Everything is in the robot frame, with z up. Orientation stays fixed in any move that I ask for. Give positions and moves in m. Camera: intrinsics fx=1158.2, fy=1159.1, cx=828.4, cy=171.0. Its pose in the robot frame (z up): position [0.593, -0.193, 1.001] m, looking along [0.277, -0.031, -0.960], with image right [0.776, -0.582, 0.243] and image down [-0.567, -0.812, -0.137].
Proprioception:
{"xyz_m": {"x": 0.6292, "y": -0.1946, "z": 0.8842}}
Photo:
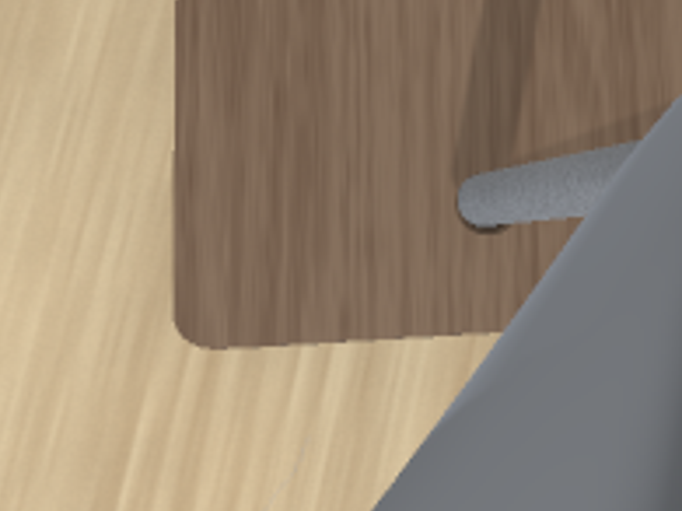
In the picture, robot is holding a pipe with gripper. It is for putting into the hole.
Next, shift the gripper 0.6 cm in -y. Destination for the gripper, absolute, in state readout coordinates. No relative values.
{"x": 0.6292, "y": -0.2006, "z": 0.8842}
